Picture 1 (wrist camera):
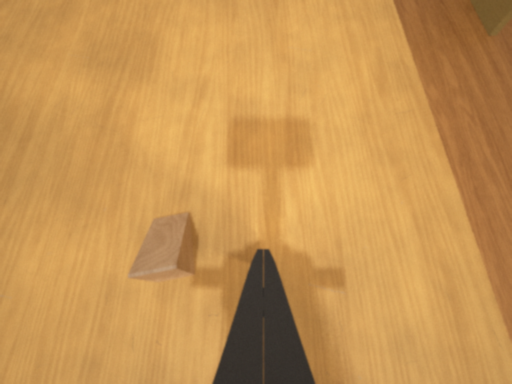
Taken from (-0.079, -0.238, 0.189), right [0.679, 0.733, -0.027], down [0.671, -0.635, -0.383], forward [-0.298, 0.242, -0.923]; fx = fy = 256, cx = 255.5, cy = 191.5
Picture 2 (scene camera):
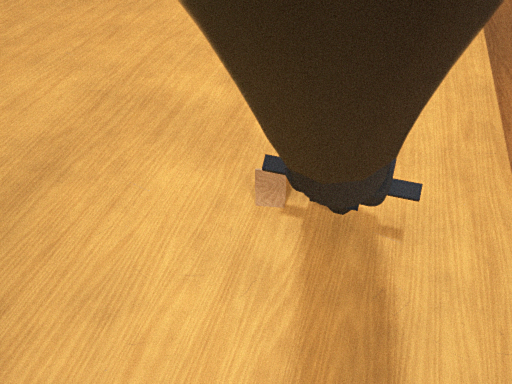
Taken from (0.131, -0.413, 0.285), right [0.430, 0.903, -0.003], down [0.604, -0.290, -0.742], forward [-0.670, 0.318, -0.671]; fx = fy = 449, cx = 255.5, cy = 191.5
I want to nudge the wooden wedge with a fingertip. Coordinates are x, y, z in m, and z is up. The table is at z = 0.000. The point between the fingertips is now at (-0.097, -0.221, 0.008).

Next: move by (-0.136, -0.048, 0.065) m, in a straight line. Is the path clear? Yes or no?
Yes

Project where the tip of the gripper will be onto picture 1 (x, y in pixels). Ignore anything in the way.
(39, 123)

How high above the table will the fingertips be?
0.073 m
